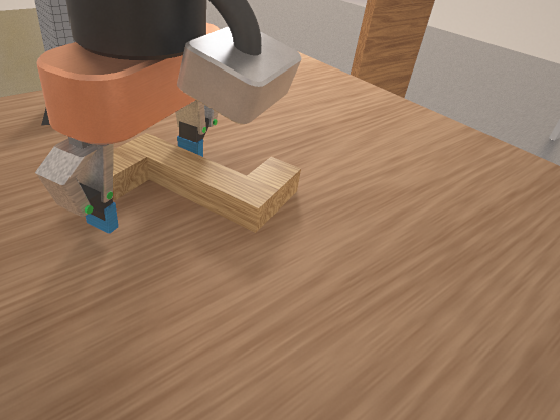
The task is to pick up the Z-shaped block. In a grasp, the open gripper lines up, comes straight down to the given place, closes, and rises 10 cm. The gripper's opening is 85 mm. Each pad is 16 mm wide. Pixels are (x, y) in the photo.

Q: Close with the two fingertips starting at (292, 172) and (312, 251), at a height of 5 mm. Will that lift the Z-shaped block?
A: No
